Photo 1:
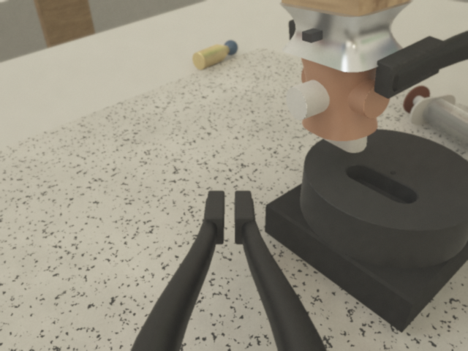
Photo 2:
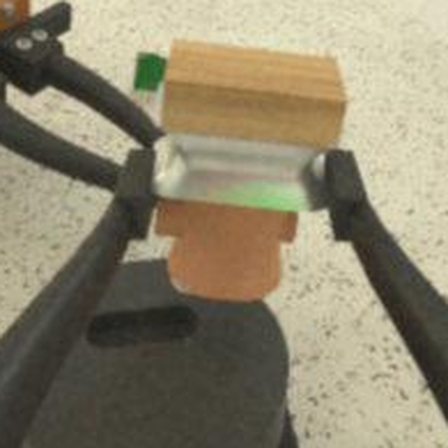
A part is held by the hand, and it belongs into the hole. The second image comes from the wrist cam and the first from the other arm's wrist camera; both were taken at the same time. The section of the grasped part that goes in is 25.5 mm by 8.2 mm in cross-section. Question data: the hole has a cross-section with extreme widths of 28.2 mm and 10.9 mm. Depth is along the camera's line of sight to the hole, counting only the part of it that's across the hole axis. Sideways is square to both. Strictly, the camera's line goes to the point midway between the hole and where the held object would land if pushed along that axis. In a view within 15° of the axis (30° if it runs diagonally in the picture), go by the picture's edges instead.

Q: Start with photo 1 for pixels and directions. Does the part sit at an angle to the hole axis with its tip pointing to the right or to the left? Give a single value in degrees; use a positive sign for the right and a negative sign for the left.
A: 6.7
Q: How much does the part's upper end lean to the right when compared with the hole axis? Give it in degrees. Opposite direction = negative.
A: -6.7
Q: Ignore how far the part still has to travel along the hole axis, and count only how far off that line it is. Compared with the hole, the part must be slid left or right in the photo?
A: Right
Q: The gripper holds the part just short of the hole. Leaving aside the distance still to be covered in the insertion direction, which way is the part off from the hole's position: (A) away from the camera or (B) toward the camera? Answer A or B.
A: A
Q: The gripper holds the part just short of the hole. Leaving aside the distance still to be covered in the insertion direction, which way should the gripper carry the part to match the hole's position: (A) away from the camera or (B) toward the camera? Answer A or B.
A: B
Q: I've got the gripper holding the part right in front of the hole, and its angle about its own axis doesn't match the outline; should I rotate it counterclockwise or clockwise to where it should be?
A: Rotate it 10.9° counterclockwise.
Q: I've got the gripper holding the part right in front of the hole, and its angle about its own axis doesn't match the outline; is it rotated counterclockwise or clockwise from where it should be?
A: It's rotated 10.9° clockwise from where it should be.
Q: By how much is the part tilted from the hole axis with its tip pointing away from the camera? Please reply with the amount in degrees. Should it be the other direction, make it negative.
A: -0.3
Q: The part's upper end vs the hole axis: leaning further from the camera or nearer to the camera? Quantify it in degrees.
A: Further, 0.3°
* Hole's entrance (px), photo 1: [380, 182]
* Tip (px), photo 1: [338, 139]
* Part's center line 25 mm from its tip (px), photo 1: [339, 77]
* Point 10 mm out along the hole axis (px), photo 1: [385, 160]
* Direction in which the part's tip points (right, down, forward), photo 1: [0.13, 0.82, 0.56]
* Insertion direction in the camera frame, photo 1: [0.02, 0.80, 0.60]
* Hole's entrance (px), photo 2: [142, 325]
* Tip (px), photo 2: [222, 285]
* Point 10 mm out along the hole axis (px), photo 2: [140, 297]
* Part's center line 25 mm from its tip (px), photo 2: [234, 205]
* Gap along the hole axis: 10.1 mm
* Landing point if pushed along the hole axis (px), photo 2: [221, 313]
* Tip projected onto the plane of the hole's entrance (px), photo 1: [334, 160]
